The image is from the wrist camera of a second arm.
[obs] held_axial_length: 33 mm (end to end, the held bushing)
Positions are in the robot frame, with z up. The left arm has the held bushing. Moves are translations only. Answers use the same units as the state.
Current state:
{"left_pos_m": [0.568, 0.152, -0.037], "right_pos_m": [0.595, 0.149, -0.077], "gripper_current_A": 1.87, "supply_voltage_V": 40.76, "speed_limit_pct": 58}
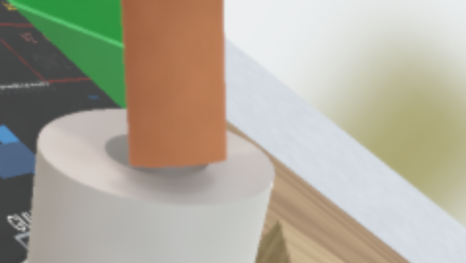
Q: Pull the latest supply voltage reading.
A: 40.76 V
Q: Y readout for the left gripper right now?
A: 0.152
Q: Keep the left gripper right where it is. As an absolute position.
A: [0.568, 0.152, -0.037]
